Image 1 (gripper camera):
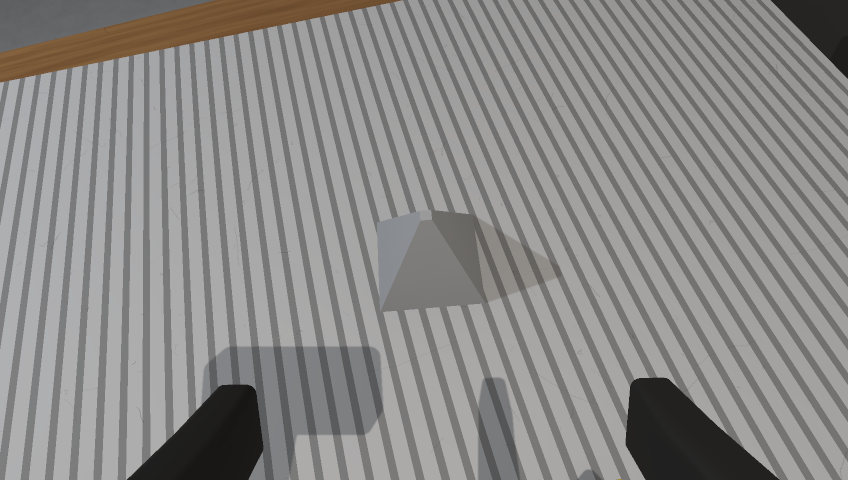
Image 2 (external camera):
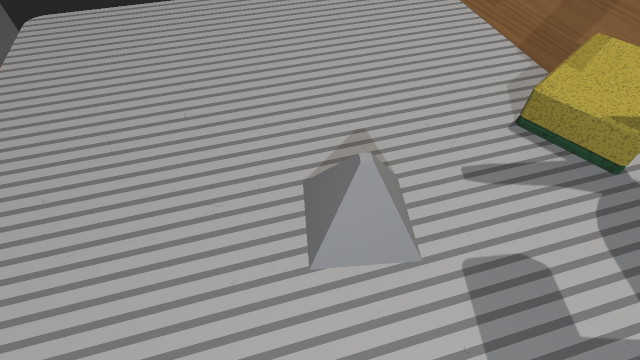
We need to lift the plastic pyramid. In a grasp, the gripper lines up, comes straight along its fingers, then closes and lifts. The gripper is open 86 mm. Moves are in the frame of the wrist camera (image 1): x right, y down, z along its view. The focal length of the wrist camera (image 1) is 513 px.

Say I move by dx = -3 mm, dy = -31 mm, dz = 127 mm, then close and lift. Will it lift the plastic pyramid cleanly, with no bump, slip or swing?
No.

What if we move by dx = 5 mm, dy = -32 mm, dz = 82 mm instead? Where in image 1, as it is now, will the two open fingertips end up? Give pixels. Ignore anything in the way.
[339, 265] and [558, 261]

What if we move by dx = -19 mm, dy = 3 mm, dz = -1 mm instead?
[177, 434] and [547, 429]

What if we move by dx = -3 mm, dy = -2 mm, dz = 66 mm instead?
[309, 350] and [546, 346]

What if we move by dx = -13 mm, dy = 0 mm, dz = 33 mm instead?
[250, 382] and [539, 377]

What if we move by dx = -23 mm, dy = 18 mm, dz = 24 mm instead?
[204, 456] and [510, 452]

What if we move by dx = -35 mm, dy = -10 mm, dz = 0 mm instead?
[111, 378] and [476, 372]

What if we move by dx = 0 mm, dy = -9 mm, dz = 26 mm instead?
[288, 357] and [591, 351]
